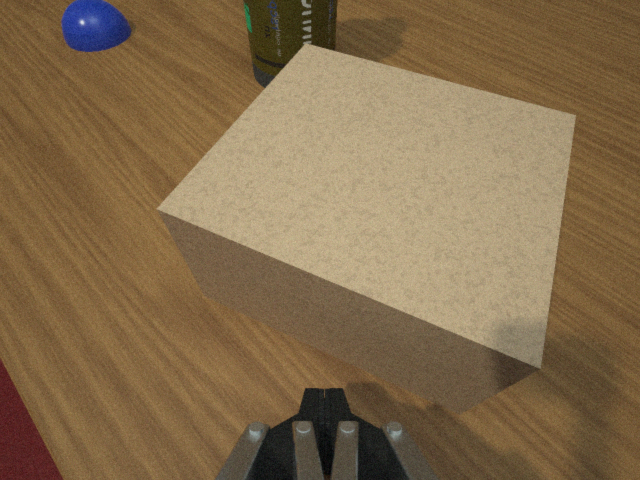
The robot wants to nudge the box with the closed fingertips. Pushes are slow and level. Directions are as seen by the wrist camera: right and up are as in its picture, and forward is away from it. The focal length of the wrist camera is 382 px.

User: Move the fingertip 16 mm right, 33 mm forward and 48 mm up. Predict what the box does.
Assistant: It slides along with almost no turn.
